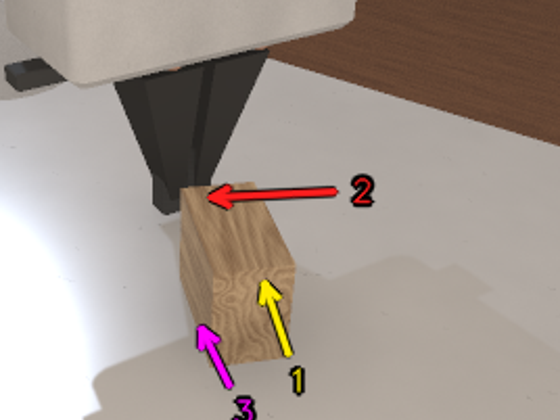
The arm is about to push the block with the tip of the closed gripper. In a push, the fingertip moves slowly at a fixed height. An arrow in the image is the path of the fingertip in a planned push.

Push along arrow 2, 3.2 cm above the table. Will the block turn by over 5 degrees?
Yes
